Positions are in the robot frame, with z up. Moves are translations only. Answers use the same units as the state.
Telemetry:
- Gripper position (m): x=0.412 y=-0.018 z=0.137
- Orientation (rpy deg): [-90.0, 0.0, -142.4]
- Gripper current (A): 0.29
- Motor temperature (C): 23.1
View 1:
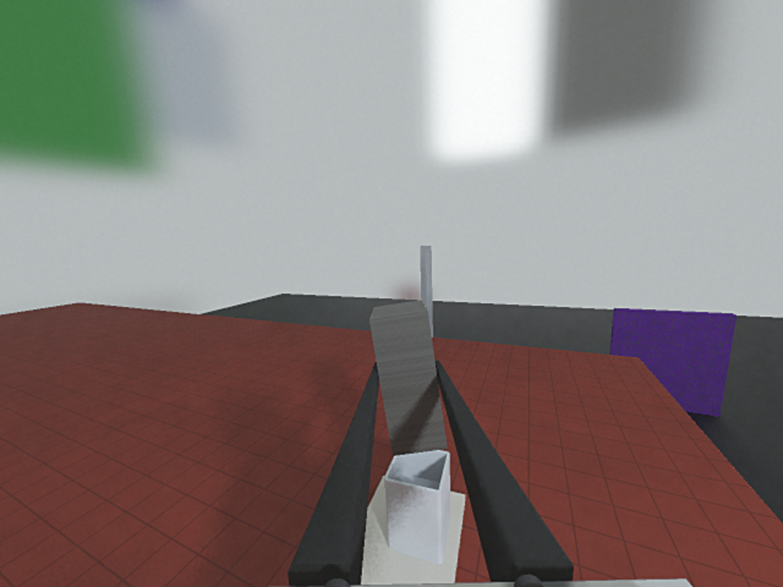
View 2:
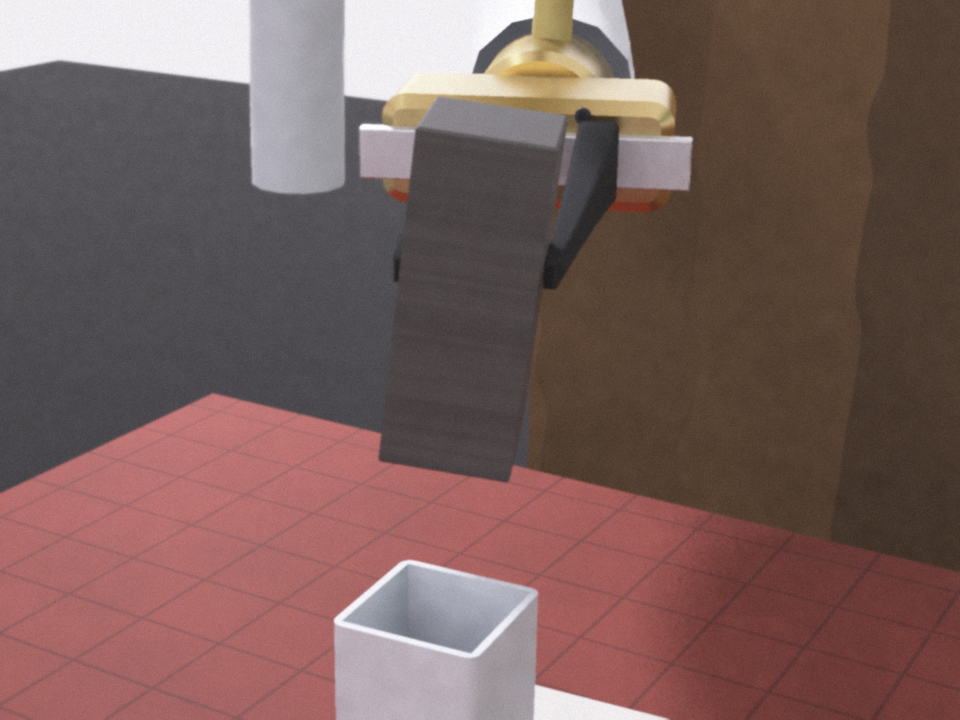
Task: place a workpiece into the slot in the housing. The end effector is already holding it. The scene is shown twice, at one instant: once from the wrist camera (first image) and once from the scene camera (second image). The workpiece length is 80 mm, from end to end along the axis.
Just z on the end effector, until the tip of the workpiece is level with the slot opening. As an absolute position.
x=0.412 y=-0.018 z=0.103

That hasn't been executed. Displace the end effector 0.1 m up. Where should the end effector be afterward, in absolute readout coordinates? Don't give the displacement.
x=0.412 y=-0.018 z=0.237

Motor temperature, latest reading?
23.1 C
